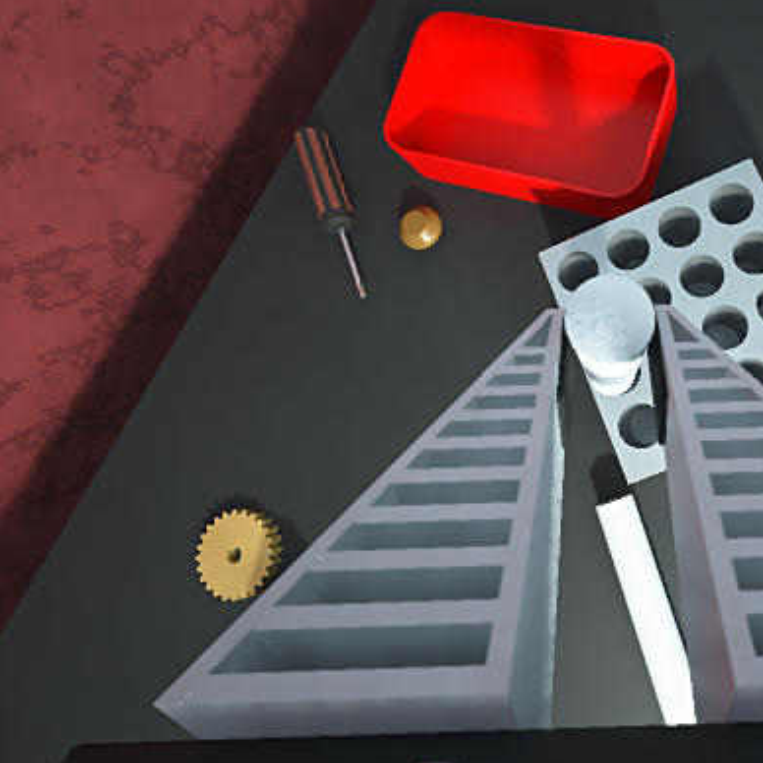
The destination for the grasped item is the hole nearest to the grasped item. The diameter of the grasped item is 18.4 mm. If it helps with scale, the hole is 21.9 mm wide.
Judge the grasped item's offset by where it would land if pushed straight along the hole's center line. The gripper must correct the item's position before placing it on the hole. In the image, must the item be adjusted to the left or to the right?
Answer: To the left

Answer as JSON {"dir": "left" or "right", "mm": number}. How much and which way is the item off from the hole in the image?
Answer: {"dir": "right", "mm": 2.6}

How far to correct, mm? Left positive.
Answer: 2.6 mm

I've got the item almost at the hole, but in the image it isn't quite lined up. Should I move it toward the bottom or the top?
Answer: top

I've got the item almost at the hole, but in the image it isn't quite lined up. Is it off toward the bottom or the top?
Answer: bottom

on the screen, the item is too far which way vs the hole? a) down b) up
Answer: a

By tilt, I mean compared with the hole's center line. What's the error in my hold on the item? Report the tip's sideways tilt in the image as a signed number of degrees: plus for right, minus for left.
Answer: -9°
